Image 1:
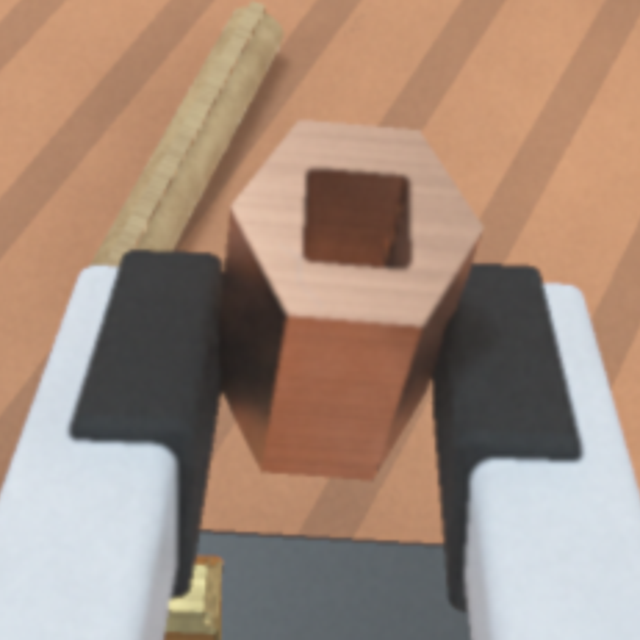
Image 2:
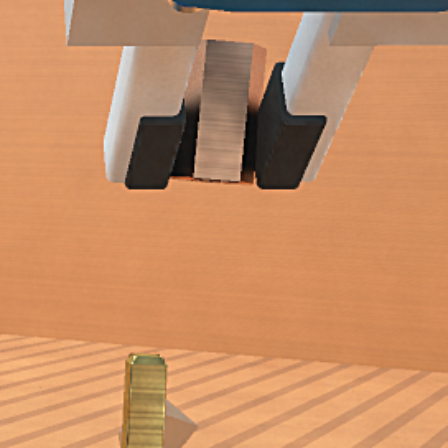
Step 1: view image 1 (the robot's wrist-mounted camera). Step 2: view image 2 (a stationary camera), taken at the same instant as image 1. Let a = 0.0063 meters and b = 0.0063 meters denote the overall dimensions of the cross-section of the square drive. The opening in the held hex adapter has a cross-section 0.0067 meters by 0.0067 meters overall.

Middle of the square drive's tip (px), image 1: (183, 587)
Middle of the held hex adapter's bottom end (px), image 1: (319, 385)
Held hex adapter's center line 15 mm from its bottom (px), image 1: (342, 284)
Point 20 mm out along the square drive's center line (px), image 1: (179, 498)
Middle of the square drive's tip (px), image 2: (146, 354)
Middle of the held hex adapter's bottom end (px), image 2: (208, 181)
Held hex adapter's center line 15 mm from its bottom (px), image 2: (216, 94)
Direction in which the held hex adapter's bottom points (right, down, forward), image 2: [-0.08, 0.99, 0.07]
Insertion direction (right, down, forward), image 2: [-0.04, 1.00, 0.07]
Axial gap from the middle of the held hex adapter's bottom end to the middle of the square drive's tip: 30.0 mm
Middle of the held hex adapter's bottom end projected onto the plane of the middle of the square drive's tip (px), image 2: (198, 353)
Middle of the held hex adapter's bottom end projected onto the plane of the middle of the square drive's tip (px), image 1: (301, 534)
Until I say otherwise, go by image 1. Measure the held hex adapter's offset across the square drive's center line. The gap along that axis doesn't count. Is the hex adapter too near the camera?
No
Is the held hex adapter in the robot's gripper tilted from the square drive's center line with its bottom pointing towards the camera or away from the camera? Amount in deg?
0.2° towards
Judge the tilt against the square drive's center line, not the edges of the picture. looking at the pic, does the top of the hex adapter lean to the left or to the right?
right
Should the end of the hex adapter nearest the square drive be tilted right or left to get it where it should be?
right
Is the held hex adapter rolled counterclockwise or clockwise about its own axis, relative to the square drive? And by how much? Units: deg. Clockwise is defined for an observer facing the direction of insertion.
0.0°
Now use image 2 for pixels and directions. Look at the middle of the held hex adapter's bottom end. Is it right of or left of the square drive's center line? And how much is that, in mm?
8.8 mm right
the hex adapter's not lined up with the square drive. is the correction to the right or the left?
to the left
